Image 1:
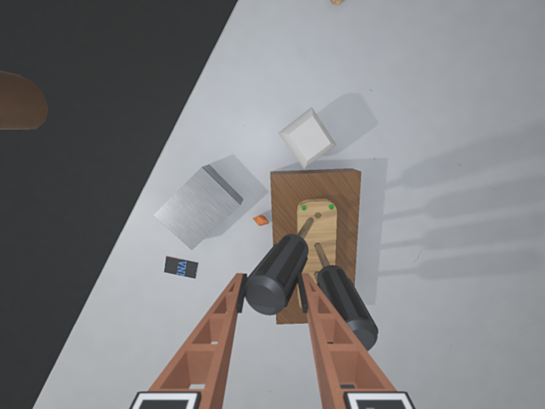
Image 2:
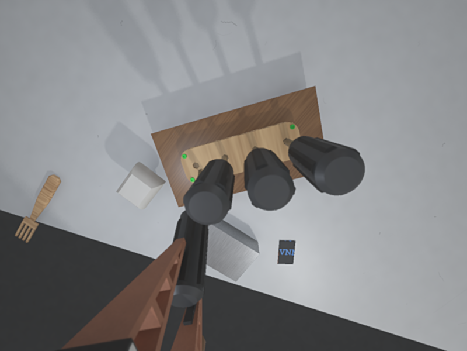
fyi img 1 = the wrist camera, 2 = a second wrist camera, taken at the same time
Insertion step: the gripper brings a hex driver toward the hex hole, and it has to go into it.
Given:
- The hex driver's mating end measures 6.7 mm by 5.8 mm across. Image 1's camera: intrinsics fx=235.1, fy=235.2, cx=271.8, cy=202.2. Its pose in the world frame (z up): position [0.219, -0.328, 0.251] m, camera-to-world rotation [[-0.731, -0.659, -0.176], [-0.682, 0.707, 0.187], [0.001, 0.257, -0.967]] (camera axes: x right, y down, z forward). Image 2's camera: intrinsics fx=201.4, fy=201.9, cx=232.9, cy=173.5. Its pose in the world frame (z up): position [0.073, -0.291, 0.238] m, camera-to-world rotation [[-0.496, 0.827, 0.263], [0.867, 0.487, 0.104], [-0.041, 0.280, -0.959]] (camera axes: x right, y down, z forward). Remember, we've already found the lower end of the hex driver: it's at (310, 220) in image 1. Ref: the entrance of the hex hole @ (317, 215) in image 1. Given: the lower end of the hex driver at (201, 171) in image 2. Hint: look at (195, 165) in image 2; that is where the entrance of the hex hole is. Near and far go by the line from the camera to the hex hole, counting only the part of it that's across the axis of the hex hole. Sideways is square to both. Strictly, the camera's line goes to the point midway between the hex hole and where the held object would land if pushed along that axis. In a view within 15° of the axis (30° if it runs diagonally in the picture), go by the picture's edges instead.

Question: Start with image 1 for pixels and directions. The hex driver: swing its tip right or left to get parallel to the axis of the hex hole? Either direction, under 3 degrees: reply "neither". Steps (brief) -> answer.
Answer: Tip at (310, 220)
50 mm back along its center line: (298, 240)
If it were straight, that would be at (321, 242)
The difference has a component of 20.1 px left
At about 1.33 px/mm, that's 20.1 / 1.33 = 15.1 mm
Its back end leans asin(15.1 / 50) = 18° that way, so its tip points right
Answer: left
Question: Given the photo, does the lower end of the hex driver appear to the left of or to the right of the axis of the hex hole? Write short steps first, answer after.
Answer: Tip at (310, 220), hex hole at (317, 215)
Gap along the axis ≈ 1.1 mm
Pushed straight in, it lands at (310, 219)
Its miss has a component of 8.4 px left
Scale that way ≈ 1.06 px/mm
Offset = 8.4 / 1.06 = 7.9 mm
Answer: left
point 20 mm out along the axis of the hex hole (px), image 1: (322, 222)
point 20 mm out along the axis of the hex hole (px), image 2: (191, 170)
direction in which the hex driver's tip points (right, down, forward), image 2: [-0.04, -0.58, 0.81]
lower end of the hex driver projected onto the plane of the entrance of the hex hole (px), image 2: (201, 170)
